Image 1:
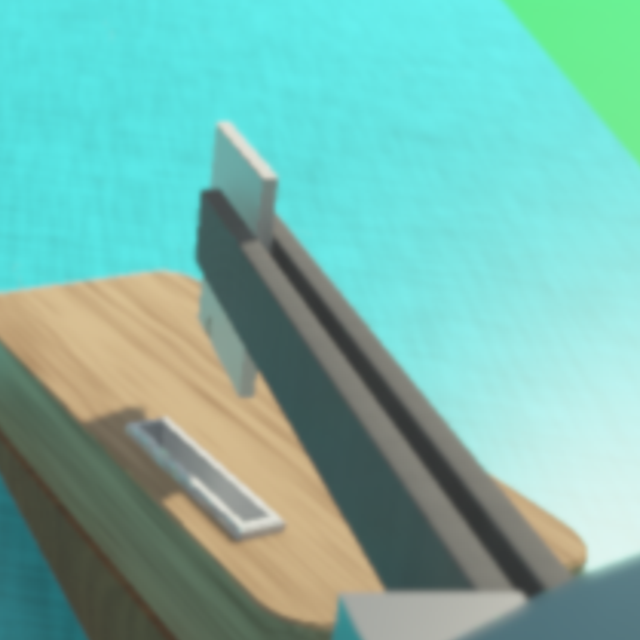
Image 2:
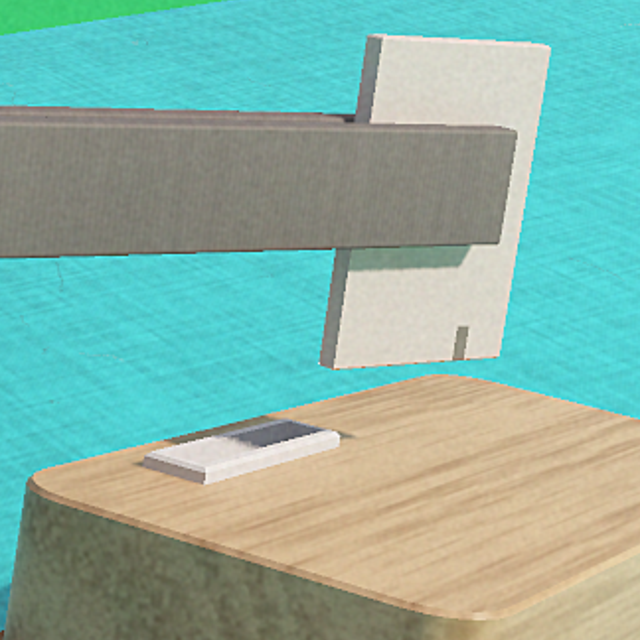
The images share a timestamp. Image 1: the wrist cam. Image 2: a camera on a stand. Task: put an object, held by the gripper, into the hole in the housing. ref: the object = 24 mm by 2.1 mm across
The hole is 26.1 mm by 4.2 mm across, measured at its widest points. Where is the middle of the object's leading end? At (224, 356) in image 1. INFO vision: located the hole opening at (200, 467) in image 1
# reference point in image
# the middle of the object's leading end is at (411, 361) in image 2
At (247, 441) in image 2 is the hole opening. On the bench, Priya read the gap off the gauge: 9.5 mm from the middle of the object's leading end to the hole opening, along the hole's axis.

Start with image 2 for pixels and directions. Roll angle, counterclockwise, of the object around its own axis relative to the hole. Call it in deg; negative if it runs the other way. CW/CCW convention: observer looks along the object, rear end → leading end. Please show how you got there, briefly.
Across its leading end, its midline runs from (403, 359) to (418, 364)
Matched to the hole, that would run from (401, 359) to (420, 364)
So it's rolled about 19° clockwise
Answer: -19
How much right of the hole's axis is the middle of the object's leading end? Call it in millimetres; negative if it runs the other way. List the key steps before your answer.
Leading end at (411, 361), hole at (247, 441)
Gap along the axis ≈ 9.5 mm
Pushed straight in, it lands at (394, 452)
Its miss has a component of 146.7 px right
Scale that way ≈ 10.04 px/mm
Offset = 146.7 / 10.04 = 14.6 mm
Answer: 14.6
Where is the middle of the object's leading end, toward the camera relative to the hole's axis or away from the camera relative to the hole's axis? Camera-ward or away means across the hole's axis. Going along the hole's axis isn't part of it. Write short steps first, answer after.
Image 2: leading end at (411, 361), hole at (247, 441)
Image 1: leading end at (224, 356), hole at (200, 467)
Let g be the gap along the axis, d the offset away from image 2's camera, and s the offset to the right in image 2
s ≈ 14.6 mm
In image 2 it looks 10.6 mm out along the axis: 0.98 g + 0.22 d - 0.01 s = 10.6
In image 1 it looks 2.0 mm across the axis (right is positive): -0.86 d + 0.51 s = 2.0
Solving: g = 9.5 mm, d = 6.3 mm
Answer: away
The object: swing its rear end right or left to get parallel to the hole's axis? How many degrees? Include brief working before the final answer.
Leading end at (411, 361)
30 mm back along its center line: (458, 60)
If it were straight, that would be at (466, 61)
The difference has a component of 8.0 px left
At about 10.37 px/mm, that's 8.0 / 10.37 = 0.8 mm
Its rear end leans asin(0.8 / 30) = 2° that way, so its leading end points right
Answer: right, 2 degrees
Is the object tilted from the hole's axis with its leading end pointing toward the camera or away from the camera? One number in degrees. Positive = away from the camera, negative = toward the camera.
2
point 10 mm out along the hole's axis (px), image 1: (206, 402)
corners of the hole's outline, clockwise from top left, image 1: (138, 425), (163, 420), (271, 516), (243, 523)
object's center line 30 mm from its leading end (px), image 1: (243, 162)
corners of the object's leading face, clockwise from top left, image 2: (318, 365), (483, 353), (498, 358), (333, 370)
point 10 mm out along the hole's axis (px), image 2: (264, 343)
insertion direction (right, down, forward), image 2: [-0.16, 0.95, 0.26]
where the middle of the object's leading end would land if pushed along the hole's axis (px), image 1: (218, 415)
